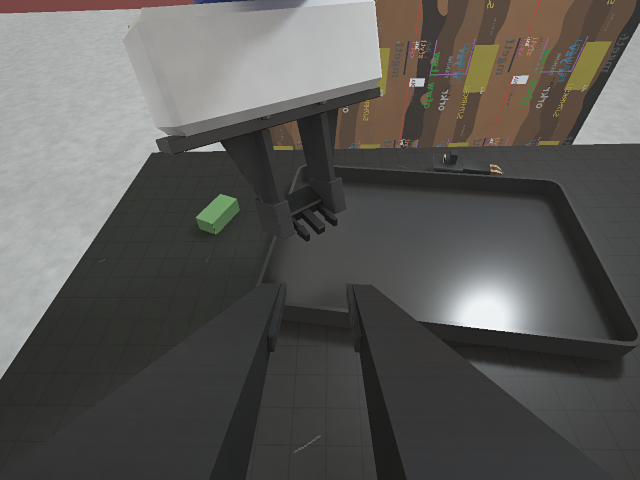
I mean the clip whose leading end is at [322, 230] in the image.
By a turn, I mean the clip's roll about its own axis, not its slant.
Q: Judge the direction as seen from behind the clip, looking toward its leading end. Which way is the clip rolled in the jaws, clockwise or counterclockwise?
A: clockwise

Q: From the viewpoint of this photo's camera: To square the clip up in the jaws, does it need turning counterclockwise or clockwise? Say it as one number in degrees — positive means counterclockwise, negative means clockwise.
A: -6
